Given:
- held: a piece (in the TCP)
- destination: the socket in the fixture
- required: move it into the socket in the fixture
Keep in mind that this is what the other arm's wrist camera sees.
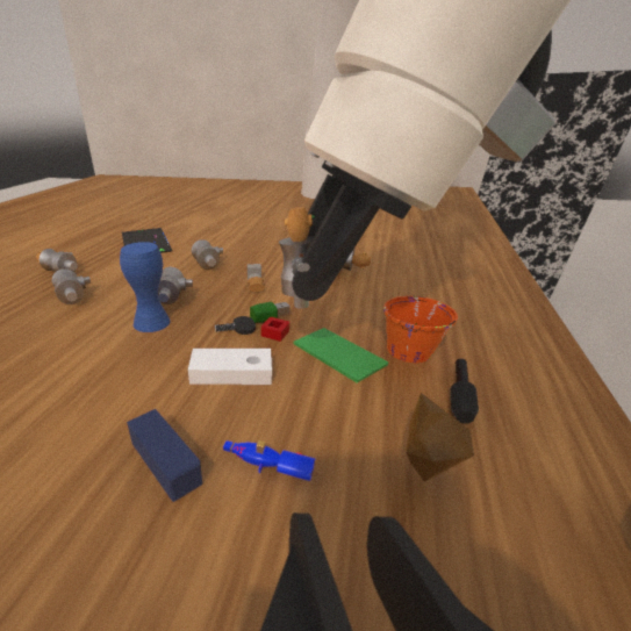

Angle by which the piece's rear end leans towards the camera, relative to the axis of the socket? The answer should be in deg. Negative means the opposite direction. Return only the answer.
-6.4

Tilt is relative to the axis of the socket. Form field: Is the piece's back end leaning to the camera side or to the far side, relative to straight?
The back end leans 6.4° to the far side.

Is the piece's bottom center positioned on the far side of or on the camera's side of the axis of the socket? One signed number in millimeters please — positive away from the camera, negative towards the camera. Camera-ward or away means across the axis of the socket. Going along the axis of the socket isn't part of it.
15.9

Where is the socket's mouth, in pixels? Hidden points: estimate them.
(253, 360)

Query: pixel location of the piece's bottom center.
(301, 306)

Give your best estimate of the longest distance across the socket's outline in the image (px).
14 px

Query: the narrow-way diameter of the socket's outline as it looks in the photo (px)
8 px

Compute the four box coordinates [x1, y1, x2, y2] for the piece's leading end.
[294, 303, 308, 308]

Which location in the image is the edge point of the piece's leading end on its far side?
(301, 303)

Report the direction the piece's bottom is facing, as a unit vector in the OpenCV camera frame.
[0.12, 0.89, 0.45]

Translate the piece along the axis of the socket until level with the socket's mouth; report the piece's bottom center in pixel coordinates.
(298, 347)

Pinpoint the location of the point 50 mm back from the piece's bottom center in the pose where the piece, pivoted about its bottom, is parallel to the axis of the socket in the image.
(308, 222)
